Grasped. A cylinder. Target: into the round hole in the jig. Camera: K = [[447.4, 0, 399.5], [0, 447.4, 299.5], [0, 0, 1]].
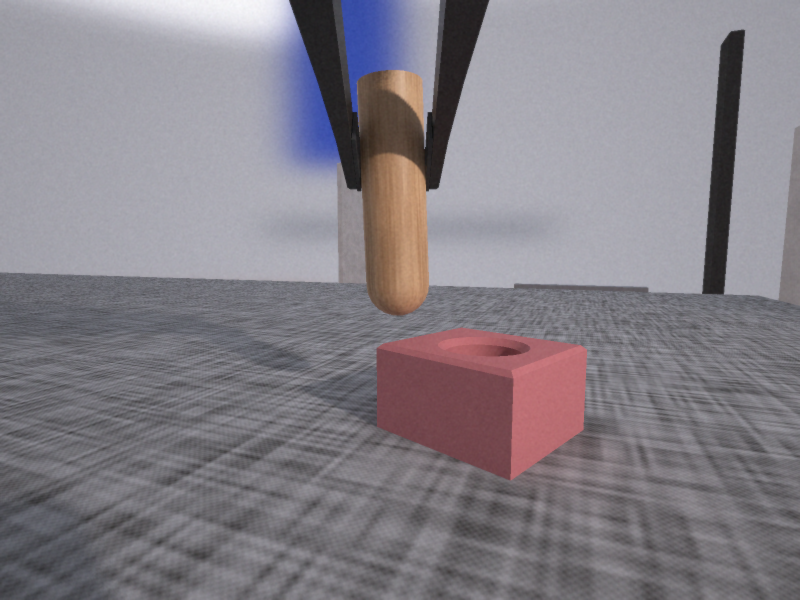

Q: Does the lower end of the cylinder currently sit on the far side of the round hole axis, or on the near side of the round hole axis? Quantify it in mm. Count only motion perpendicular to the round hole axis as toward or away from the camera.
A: far side, 11.1 mm
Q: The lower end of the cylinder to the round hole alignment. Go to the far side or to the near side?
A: near side
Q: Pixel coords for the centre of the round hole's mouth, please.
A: [483, 345]
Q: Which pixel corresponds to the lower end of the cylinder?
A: [398, 314]
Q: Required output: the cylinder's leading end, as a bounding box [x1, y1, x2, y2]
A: [392, 313, 405, 315]
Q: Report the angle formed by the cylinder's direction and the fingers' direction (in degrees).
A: 56 deg
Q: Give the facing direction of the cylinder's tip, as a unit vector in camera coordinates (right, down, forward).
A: [0.04, 0.99, 0.11]
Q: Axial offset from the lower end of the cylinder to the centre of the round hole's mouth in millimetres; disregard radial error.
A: 5.4 mm
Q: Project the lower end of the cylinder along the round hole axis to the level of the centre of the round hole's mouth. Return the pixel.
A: [398, 335]
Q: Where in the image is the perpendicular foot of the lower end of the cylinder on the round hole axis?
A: [483, 322]
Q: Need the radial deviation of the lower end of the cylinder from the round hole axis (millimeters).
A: 23.5 mm
